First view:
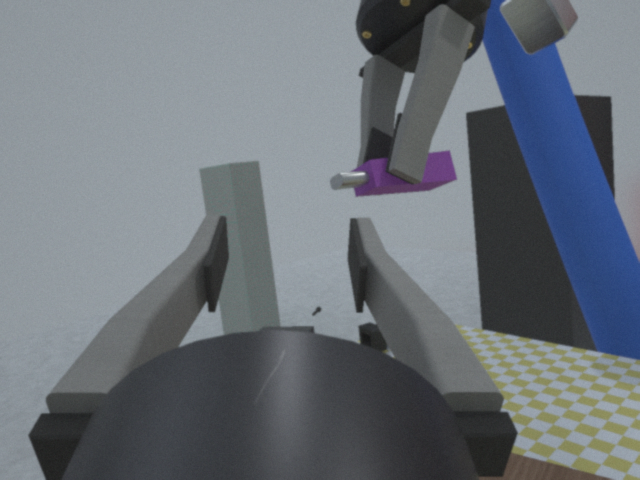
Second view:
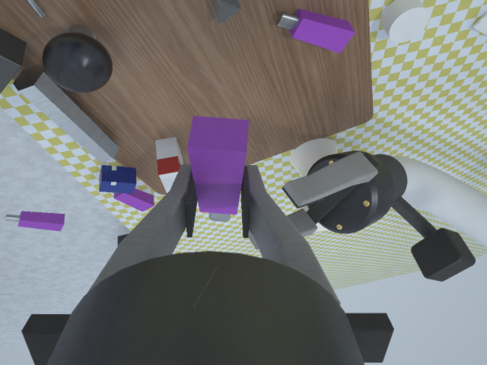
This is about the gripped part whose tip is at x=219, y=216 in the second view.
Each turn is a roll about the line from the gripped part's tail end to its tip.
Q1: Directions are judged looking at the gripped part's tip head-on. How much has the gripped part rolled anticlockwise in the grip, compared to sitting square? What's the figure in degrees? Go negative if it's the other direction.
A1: 4
